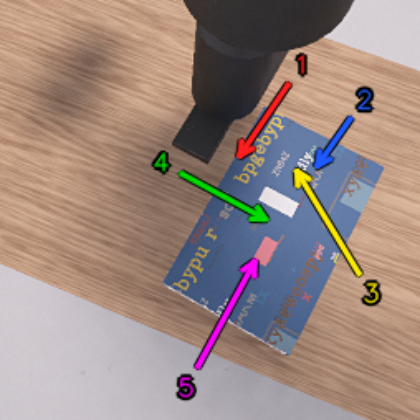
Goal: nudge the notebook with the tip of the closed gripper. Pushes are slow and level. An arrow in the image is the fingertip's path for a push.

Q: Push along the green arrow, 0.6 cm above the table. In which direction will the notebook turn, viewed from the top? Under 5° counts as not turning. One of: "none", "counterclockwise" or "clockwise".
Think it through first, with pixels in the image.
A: The push goes from (181, 173) to (265, 219).
In the image, it goes mostly right.
The center of mass is at (274, 225).
The push's line passes through the center of mass.
Pushing right, through the center of mass, slides it with almost no turn.
Answer: none
